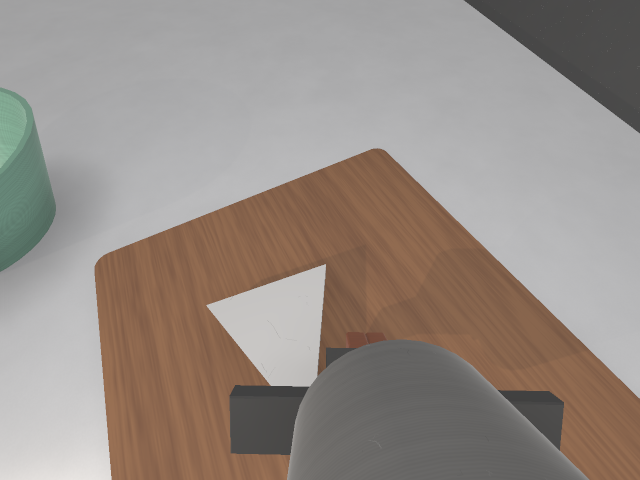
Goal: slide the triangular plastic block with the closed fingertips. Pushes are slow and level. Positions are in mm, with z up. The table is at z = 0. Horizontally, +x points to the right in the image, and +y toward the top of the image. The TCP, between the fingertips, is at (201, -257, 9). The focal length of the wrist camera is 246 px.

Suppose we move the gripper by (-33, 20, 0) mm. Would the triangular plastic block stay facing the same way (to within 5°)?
No
